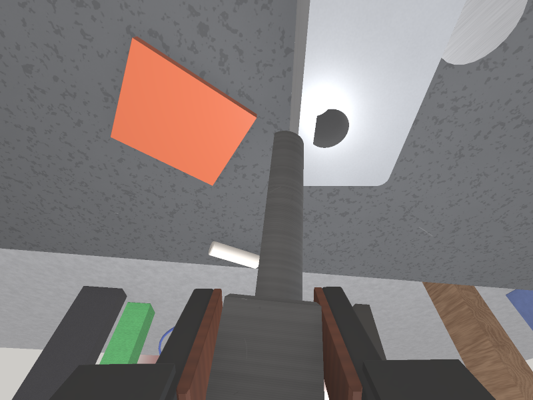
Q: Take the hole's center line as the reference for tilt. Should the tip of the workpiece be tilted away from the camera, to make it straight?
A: Yes
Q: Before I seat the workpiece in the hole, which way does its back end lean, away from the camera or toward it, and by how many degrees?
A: Away from the camera, by 11 degrees.
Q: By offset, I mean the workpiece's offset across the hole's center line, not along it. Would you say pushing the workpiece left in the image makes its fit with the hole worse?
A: Yes
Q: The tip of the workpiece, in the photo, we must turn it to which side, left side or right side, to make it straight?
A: left
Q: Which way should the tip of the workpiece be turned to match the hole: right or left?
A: Left
